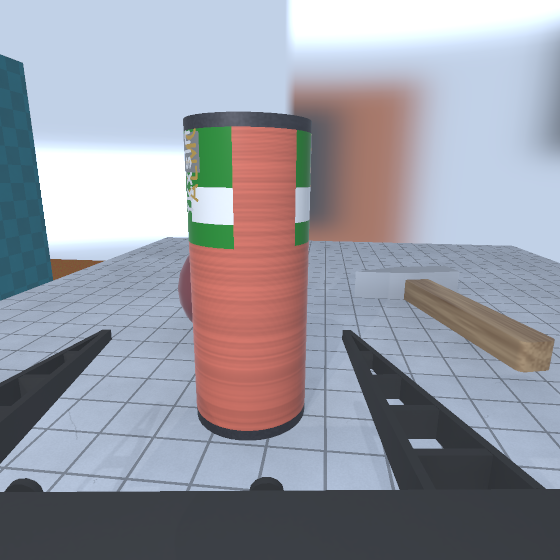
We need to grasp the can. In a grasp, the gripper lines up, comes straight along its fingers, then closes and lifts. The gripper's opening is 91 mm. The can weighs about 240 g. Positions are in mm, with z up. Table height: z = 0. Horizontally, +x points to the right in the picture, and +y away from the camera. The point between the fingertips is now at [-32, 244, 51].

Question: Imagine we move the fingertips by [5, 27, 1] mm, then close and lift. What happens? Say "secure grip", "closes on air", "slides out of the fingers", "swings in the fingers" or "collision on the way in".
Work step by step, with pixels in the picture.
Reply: Open fingertips: [145, 308] and [343, 309]
Their height above the table: 53 mm
Way in: clear.
The fingers overlap it by 23 mm from their tips.
Width at the pads: 51 mm
Once gripped, the pads press on it about 10° from head-on.
Weight: about 240 g
Center of mass: [249, 277]
The pads can hold that.
Answer: secure grip

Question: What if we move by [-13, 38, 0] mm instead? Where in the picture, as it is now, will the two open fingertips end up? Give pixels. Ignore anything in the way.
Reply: [115, 304] and [303, 304]

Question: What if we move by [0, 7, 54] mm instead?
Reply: [105, 192] and [347, 194]

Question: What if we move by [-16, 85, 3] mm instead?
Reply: [142, 274] and [294, 274]

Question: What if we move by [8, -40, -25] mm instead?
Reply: [90, 458] and [381, 456]
